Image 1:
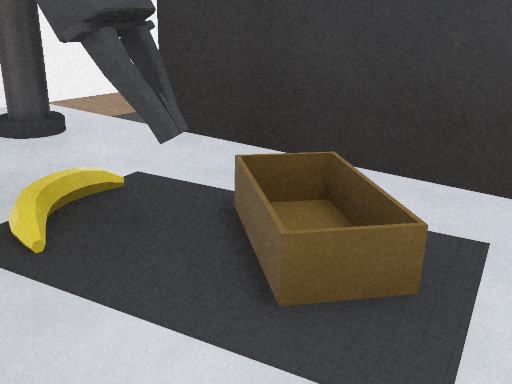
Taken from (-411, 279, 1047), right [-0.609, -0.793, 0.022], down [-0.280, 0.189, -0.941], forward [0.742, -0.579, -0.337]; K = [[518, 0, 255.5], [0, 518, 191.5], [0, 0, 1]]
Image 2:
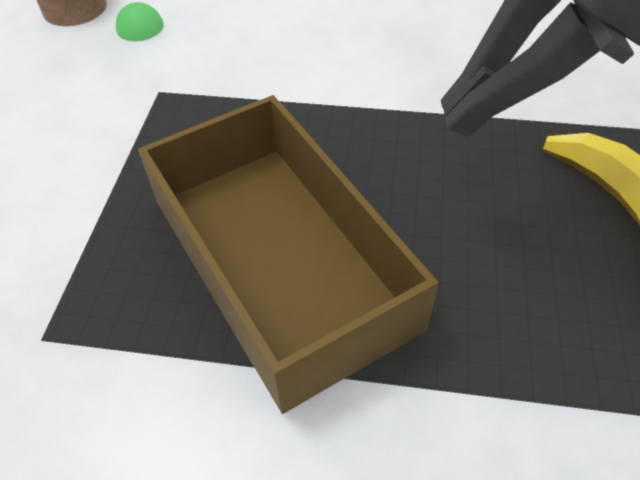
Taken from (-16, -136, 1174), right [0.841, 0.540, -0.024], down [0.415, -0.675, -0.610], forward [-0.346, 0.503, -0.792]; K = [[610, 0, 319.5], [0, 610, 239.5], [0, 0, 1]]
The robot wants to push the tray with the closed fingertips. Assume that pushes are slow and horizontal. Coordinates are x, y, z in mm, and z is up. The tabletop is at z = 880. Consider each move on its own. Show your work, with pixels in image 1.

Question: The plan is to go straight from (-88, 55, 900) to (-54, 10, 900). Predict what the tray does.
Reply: Center of mass: (311, 221)
Path: (228, 199) to (248, 178)
Looking along the push, its line passes 71 mm left of the center of mass.
Pushing on the left turns it clockwise.
Answer: It slides, and turns clockwise by about 10° (seen from above).

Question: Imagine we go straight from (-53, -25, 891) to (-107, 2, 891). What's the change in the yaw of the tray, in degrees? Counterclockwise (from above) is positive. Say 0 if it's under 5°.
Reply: Center of mass: (311, 221)
Path: (275, 180) to (292, 203)
The line of the push goes through the center of mass.
That leaves almost no lever to turn it.
Answer: 0

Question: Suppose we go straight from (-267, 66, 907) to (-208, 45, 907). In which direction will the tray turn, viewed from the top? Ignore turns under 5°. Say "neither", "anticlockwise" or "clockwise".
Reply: Center of mass: (311, 221)
Path: (400, 287) to (346, 239)
The line of the push goes through the center of mass.
That leaves almost no lever to turn it.
Answer: neither
